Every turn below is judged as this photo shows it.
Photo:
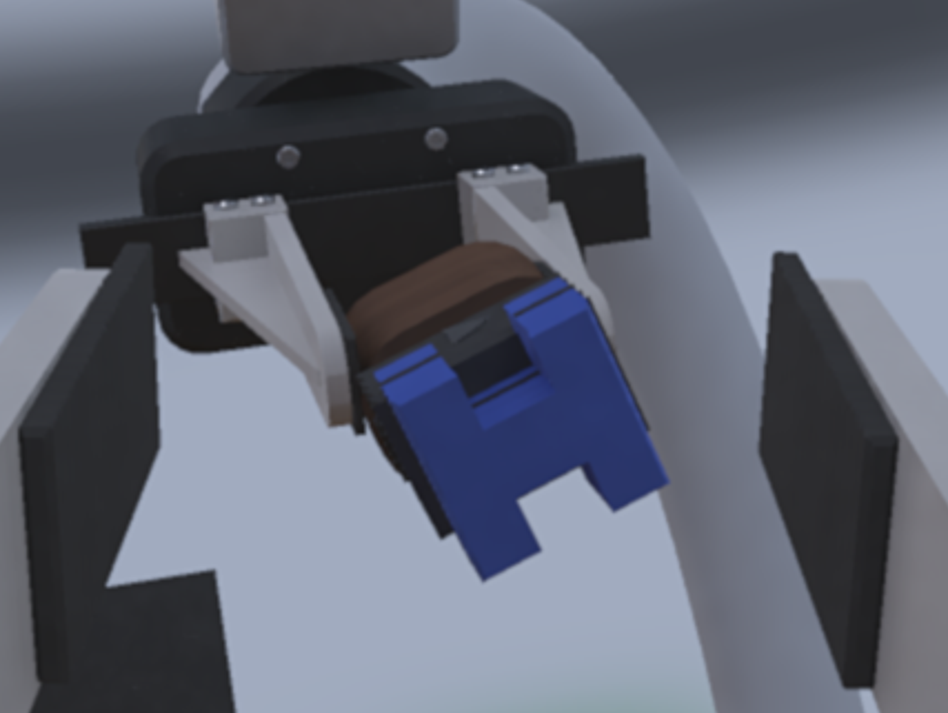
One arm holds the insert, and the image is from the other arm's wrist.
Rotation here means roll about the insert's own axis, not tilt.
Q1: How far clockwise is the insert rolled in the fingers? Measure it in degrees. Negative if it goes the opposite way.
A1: -20

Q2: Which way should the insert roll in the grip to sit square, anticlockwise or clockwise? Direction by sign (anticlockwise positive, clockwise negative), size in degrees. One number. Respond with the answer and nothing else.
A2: -20

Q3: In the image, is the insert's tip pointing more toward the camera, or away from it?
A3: toward
